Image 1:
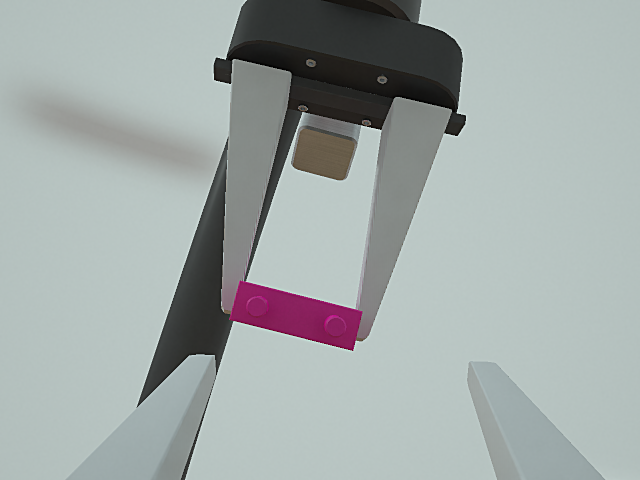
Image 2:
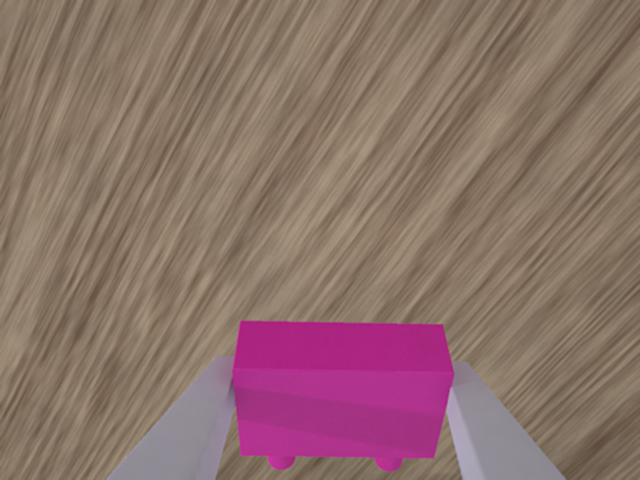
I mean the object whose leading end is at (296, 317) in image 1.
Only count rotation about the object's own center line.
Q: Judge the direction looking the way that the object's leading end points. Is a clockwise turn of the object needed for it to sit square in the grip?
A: yes
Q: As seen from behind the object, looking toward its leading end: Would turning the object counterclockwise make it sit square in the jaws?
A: no
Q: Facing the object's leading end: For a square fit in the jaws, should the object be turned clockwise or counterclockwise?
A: counterclockwise
